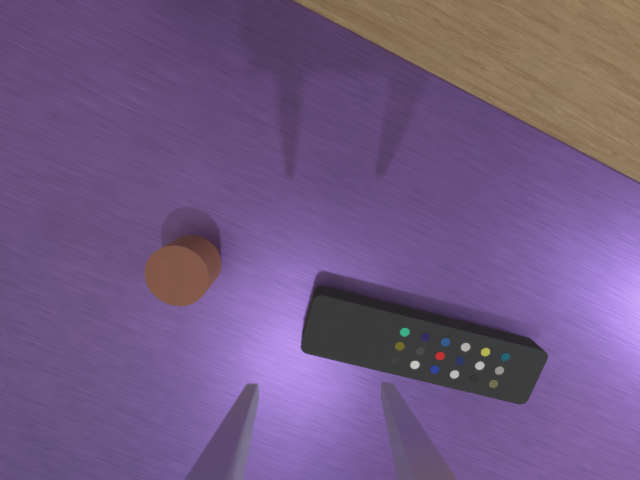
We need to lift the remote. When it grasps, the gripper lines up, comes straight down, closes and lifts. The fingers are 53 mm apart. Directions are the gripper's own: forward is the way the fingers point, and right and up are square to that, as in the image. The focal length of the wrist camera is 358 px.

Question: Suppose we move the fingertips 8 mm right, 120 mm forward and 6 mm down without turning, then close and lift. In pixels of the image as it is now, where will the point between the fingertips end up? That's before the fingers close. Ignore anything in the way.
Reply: (330, 295)

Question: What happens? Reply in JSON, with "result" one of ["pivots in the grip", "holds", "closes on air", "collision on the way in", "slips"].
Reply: {"result": "collision on the way in"}
